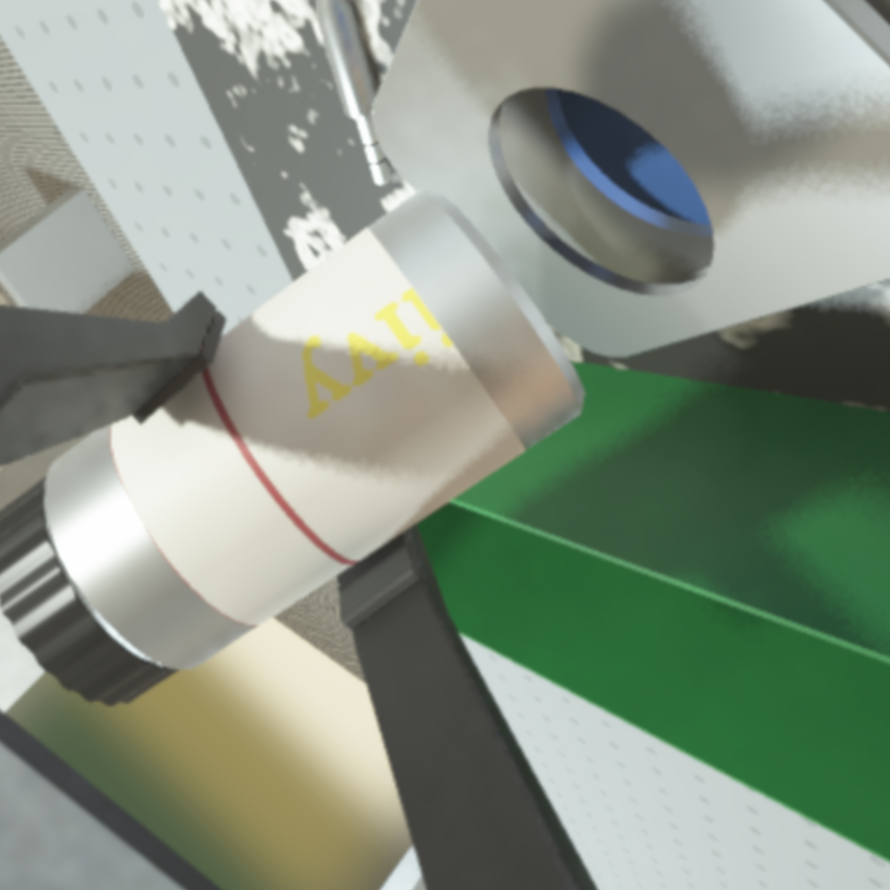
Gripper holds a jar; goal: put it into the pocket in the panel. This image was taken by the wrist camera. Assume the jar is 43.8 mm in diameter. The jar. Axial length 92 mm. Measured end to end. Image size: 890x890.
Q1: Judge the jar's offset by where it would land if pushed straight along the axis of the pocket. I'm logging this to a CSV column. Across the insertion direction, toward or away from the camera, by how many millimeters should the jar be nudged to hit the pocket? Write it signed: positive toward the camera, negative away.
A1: -5
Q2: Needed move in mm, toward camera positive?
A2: -5 mm
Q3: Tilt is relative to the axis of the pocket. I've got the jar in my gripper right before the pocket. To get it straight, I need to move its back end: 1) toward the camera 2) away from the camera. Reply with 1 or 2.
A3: 1
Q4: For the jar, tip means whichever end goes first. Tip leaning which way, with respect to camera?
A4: Toward the camera.
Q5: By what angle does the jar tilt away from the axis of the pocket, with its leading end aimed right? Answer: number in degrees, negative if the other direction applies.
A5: 11
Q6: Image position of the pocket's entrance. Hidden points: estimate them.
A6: [591, 199]
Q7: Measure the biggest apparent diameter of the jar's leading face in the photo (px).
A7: 251
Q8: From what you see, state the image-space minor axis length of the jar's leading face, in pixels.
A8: 28
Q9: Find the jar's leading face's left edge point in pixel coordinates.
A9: [435, 195]
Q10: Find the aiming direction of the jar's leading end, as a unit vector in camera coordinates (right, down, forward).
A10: [0.80, -0.57, -0.18]
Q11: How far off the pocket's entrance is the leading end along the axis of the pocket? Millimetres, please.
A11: 25 mm
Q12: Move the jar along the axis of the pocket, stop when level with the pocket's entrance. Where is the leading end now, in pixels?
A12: [607, 191]
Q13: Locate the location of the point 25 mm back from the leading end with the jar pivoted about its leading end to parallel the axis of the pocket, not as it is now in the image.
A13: [401, 404]
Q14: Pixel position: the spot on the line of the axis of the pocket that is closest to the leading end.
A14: [494, 299]
